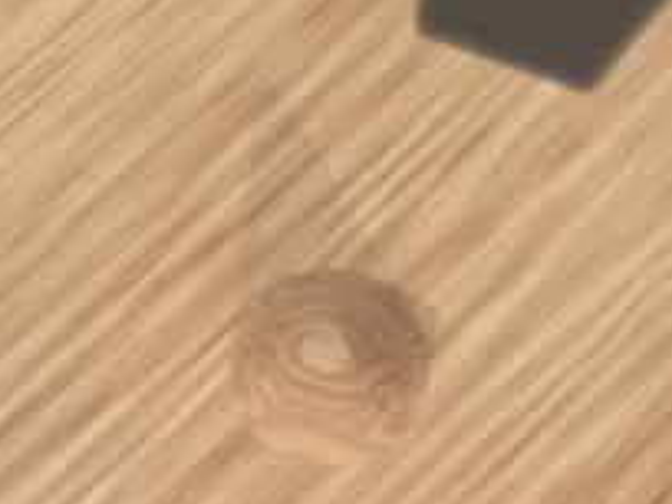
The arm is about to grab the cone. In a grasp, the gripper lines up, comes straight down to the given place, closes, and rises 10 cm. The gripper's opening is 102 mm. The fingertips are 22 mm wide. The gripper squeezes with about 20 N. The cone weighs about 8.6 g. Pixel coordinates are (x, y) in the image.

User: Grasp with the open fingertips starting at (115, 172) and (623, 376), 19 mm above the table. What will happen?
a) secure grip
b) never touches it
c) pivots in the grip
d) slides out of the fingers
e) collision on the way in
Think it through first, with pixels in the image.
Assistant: Way in: clear.
The fingers overlap it by 6 mm from their tips.
They meet a corner or a slope.
That's too steep for friction to hold.
Answer: d
